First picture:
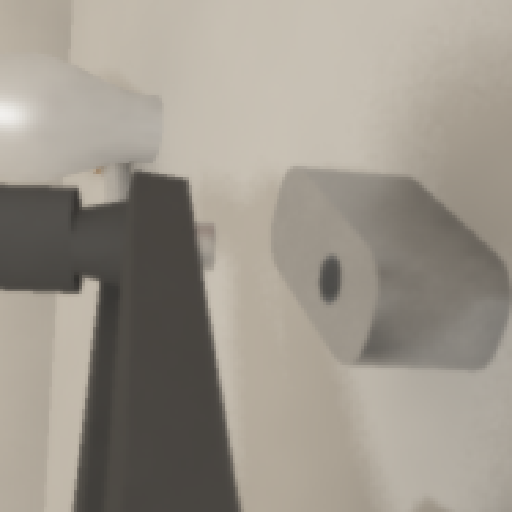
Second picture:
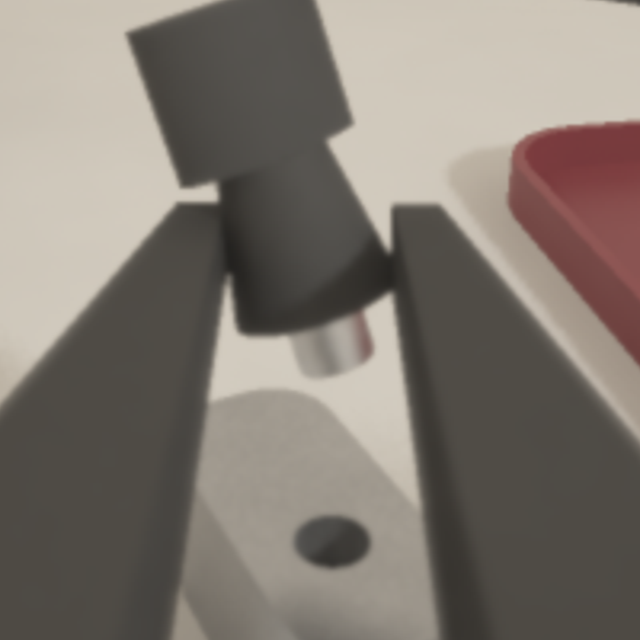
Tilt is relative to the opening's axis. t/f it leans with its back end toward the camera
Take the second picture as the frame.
false

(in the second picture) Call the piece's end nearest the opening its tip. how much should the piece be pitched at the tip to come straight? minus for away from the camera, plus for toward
-11.9°

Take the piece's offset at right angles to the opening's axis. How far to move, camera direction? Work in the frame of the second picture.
4.5 mm toward the camera.

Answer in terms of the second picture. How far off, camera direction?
4.5 mm too far from the camera.

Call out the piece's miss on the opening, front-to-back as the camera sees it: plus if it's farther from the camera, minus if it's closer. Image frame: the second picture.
+4.5 mm

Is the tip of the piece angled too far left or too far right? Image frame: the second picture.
Too far right

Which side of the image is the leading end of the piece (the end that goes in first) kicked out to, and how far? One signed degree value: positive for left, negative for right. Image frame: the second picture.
-18.4°

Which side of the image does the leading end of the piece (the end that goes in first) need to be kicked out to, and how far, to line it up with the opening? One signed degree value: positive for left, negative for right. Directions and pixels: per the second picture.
18.4°
